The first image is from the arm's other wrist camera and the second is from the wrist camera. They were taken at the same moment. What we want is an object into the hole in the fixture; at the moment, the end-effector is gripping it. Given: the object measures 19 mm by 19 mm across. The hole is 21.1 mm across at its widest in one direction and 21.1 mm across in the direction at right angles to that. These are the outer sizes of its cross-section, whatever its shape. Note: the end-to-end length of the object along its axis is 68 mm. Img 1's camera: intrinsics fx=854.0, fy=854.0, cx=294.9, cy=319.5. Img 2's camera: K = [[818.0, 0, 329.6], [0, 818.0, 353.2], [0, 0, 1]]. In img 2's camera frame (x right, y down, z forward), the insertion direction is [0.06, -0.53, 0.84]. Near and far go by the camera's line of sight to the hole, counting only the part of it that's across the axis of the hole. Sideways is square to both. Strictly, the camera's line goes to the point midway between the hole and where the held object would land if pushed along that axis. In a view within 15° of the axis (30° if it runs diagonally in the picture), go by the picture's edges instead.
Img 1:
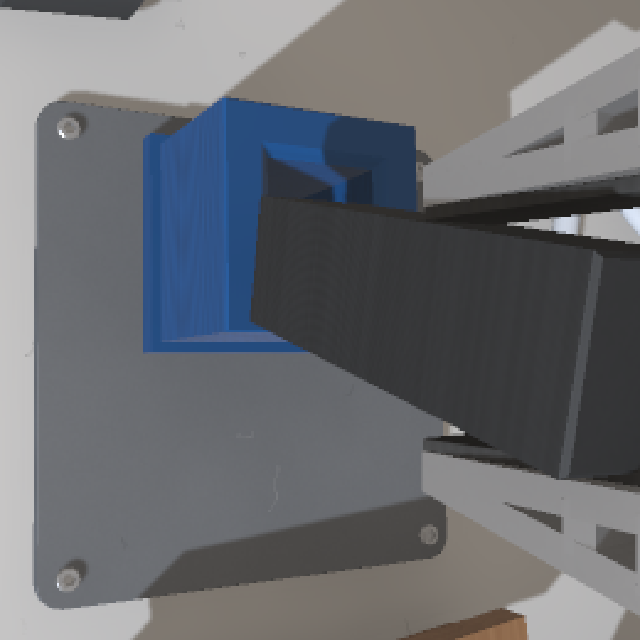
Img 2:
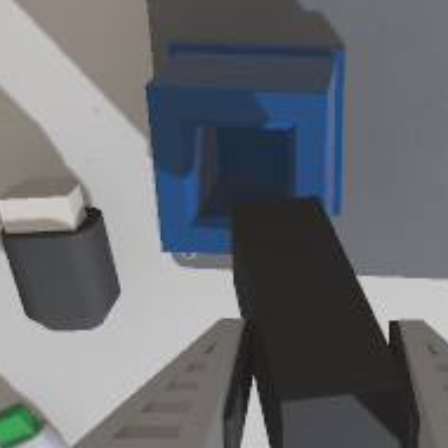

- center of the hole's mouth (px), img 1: (328, 221)
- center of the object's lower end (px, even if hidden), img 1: (310, 261)
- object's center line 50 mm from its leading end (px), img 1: (522, 325)
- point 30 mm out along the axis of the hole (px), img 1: (435, 184)
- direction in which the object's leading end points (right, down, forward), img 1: [-0.43, -0.19, 0.88]
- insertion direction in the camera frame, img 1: [-0.47, 0.07, 0.88]
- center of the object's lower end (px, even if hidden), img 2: (274, 238)
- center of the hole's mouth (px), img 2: (239, 177)
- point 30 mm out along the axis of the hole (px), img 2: (215, 232)
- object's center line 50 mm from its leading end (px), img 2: (318, 371)
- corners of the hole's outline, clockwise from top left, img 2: (188, 128), (286, 132), (287, 223), (195, 219)
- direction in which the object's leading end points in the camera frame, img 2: [-0.20, -0.56, 0.80]
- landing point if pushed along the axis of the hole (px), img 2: (280, 219)
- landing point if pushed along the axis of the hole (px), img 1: (279, 270)
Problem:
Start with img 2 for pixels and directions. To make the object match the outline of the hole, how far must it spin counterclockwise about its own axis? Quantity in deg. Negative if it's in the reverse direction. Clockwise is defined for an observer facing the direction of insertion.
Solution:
0
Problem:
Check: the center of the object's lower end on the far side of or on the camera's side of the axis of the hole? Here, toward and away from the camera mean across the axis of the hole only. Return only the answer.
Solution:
far side
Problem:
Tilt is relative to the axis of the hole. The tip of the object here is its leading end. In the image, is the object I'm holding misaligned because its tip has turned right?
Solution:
No
